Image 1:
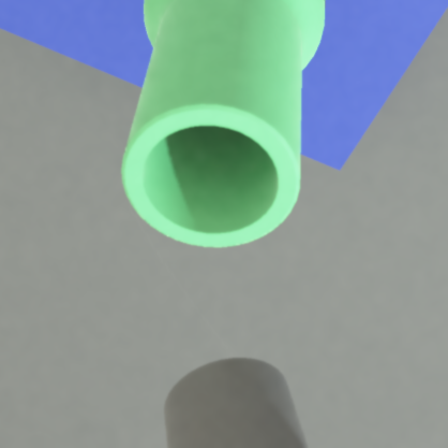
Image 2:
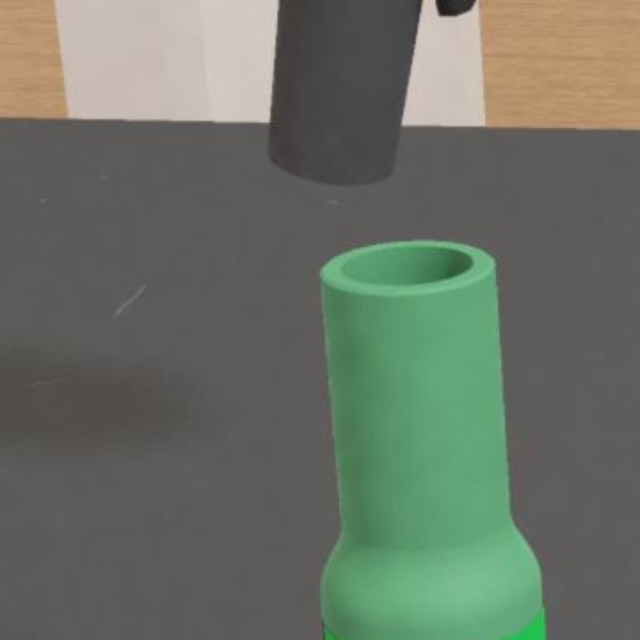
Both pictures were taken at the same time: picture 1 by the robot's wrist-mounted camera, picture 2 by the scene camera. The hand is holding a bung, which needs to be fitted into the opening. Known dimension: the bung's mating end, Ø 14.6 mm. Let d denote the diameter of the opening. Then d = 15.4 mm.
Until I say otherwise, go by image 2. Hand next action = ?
Tilt the bung's back end 11° to the left and 8° further from the camera, pivoting on its tip. Move the bung 7.5 mm to the right and 15.3 mm further from the camera. Then slide it straight in.
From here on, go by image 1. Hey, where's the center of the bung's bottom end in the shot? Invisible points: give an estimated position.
(227, 402)
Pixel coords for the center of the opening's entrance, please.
(210, 181)
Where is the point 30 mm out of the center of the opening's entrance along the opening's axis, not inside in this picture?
(180, 390)
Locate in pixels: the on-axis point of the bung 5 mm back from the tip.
(235, 439)
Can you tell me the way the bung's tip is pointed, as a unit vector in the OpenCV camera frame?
[-0.24, -0.55, 0.80]
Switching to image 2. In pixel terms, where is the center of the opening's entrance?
(407, 265)
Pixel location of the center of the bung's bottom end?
(331, 159)
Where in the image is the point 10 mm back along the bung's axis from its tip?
(341, 72)
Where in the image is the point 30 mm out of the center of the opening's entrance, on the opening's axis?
(388, 6)
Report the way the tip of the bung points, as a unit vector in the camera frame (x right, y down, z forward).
[-0.18, 0.86, 0.48]
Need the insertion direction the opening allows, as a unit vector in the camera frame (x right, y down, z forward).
[0.02, 0.92, 0.38]
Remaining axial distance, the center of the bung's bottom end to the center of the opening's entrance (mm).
17.0 mm
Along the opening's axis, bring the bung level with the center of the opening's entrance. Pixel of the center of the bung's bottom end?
(343, 310)
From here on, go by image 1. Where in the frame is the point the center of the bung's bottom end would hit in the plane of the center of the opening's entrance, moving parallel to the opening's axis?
(237, 291)
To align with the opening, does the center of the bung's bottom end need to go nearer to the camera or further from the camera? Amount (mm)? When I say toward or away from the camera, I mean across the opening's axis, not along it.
16.4 mm nearer
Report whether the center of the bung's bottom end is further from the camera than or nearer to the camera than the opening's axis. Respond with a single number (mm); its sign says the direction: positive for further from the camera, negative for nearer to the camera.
16.4
